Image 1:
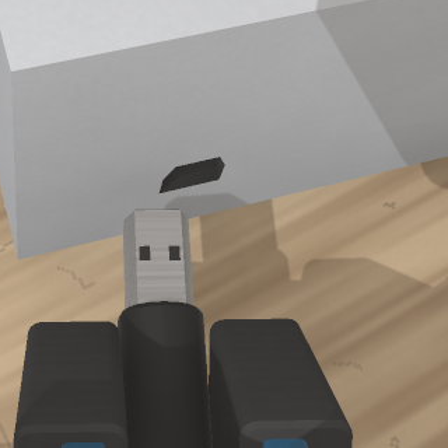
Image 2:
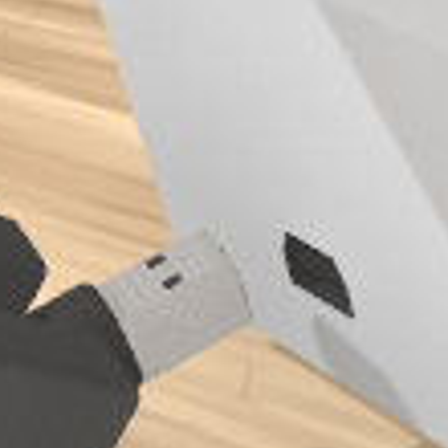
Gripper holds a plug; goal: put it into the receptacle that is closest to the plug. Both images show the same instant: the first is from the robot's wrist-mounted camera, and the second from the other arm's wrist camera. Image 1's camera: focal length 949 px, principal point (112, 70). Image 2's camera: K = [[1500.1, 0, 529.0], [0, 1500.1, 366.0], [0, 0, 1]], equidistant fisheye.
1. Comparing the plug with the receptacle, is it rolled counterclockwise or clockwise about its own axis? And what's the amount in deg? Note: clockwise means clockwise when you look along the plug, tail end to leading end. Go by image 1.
counterclockwise, 3.0°

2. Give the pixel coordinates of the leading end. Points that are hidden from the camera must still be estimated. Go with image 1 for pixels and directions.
(155, 219)

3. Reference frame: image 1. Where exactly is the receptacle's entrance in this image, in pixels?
(193, 174)

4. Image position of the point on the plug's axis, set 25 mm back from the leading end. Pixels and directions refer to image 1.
(165, 430)

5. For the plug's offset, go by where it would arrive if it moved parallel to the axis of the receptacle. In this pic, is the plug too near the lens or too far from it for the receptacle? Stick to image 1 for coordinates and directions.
Too near

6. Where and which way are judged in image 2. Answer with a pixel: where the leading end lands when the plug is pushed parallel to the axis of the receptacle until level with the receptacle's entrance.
(264, 238)

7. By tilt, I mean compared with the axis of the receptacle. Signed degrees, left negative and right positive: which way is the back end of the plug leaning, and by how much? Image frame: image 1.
-14.0°

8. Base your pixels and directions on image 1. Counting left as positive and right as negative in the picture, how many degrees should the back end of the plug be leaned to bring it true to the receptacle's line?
-14.0°

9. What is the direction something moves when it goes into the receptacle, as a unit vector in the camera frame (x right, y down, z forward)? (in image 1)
[-0.27, -0.84, 0.47]

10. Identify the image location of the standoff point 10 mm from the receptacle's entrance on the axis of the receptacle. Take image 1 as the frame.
(218, 246)

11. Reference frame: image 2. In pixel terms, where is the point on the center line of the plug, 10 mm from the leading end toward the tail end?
(134, 322)

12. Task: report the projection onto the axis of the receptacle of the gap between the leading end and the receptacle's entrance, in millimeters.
5.0 mm

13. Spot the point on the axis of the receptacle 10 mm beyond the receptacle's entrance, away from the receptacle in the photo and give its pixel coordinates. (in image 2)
(240, 340)

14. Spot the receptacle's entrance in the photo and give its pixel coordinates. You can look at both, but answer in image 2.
(315, 273)

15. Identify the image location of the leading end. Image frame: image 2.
(226, 270)

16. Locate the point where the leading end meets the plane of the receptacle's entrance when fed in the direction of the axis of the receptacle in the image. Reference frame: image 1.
(144, 183)

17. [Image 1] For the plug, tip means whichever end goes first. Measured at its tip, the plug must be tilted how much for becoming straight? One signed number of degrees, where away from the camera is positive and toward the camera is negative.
-4.2°

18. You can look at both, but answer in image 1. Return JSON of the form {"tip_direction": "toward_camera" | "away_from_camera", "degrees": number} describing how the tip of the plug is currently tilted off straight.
{"tip_direction": "away_from_camera", "degrees": 4.2}
